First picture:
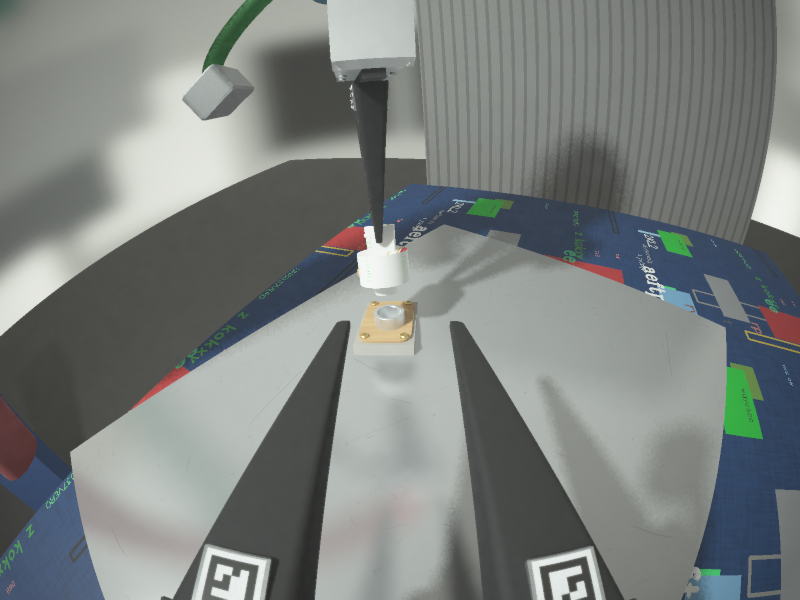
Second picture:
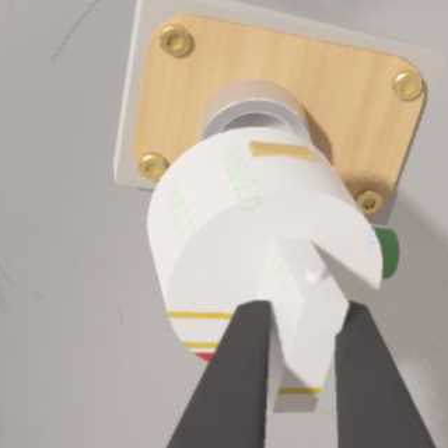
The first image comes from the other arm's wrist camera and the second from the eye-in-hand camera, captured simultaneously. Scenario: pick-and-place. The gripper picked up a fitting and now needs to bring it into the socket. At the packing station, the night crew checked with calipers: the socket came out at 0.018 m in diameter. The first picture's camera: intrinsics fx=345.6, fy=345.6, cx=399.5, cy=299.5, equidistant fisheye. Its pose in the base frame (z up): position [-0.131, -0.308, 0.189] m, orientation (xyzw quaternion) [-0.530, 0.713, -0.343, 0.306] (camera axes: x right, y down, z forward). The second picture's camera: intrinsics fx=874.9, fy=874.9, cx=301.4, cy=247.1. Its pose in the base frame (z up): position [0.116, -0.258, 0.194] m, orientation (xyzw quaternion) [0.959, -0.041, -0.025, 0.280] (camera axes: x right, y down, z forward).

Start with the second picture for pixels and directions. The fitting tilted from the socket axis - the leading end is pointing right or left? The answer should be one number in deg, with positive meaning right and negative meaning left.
-10.1
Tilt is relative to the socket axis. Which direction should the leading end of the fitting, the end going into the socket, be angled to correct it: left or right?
right
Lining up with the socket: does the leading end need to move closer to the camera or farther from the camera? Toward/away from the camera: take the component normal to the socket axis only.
Farther
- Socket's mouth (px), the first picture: (389, 311)
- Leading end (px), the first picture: (386, 292)
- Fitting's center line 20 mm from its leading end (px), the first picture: (383, 268)
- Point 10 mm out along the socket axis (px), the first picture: (388, 300)
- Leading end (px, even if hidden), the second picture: (236, 193)
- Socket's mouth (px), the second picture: (255, 150)
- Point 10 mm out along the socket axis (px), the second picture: (258, 172)
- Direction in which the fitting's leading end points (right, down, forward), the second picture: [-0.28, -0.54, 0.80]
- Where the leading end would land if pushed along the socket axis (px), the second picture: (232, 147)
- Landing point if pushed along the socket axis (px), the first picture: (388, 314)
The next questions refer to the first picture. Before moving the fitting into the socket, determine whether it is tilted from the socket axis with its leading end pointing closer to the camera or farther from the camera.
Closer
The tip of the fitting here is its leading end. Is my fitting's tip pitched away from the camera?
No.
